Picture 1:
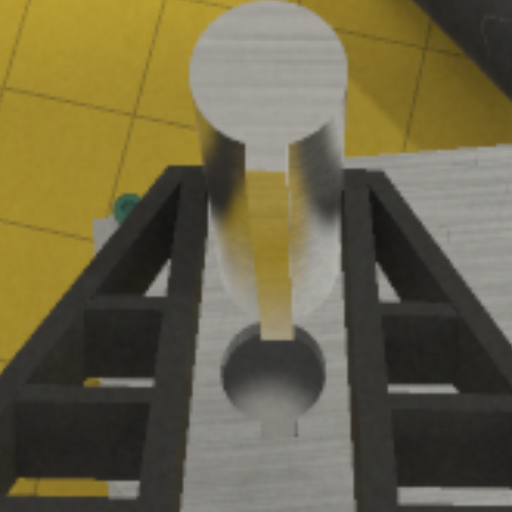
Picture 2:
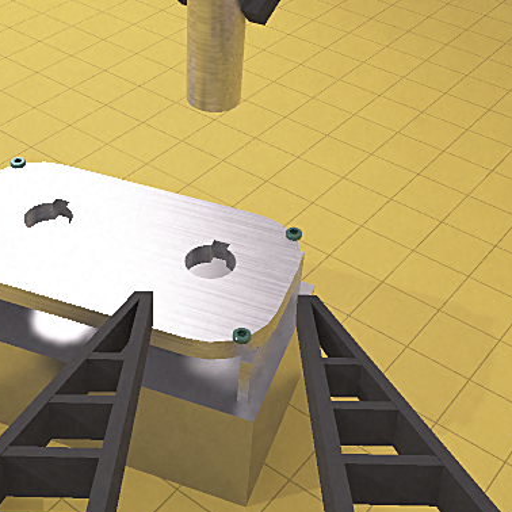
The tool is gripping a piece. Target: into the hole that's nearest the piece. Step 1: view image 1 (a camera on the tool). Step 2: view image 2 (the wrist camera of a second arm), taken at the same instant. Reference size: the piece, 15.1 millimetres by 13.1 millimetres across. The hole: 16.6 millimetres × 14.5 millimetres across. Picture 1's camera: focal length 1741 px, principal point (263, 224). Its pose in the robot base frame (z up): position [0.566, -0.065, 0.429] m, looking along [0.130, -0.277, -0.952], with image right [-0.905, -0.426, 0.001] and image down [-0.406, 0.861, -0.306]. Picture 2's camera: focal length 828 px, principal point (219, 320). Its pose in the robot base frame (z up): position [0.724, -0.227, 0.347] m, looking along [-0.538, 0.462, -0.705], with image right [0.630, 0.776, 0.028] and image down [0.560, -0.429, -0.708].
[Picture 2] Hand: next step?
Twist the piece 6 degrees counterclockwise, as seen from its top. Then slide it straight in.
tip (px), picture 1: (278, 263)
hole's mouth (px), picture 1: (273, 371)
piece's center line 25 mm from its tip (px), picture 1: (274, 182)
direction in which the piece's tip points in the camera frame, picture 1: [0.02, 0.33, 0.94]
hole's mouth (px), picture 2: (210, 261)
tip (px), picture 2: (213, 97)
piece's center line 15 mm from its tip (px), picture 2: (215, 38)
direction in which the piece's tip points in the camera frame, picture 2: [-0.04, 0.68, 0.73]
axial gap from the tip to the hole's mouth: 51.4 mm
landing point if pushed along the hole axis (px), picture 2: (209, 261)
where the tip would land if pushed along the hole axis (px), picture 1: (275, 370)
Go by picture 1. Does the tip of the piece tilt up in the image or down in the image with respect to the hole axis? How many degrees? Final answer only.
1 degree down
